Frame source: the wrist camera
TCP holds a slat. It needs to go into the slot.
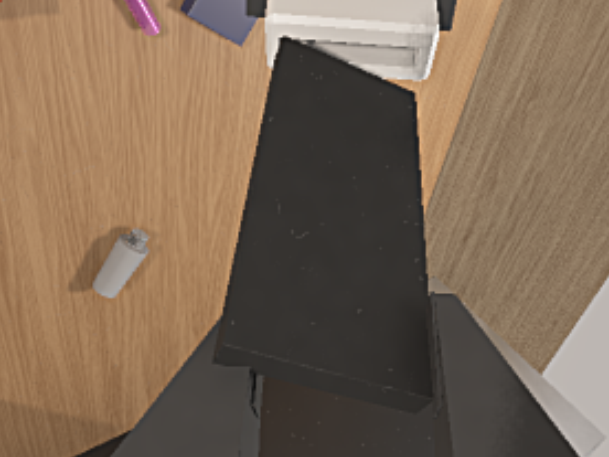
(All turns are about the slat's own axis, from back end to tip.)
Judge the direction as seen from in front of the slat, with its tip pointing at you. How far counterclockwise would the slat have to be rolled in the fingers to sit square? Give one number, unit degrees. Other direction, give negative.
-25
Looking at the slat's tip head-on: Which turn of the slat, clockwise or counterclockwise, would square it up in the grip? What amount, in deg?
25 degrees clockwise
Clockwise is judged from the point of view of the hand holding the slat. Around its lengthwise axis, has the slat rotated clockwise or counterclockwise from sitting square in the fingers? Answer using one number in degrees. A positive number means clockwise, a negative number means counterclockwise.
25
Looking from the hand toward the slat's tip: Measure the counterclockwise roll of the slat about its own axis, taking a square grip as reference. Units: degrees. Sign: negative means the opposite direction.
-25
